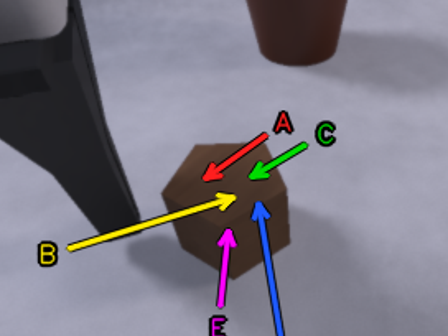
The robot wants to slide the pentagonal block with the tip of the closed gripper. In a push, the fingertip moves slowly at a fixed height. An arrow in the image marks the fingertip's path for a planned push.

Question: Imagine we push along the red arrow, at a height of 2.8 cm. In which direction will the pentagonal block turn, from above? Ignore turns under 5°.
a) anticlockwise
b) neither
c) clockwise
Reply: a

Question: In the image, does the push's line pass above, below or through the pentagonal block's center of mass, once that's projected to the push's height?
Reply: Above it

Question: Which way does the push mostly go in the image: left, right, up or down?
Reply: left

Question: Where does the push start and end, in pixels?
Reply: From [265, 135] to [206, 178]
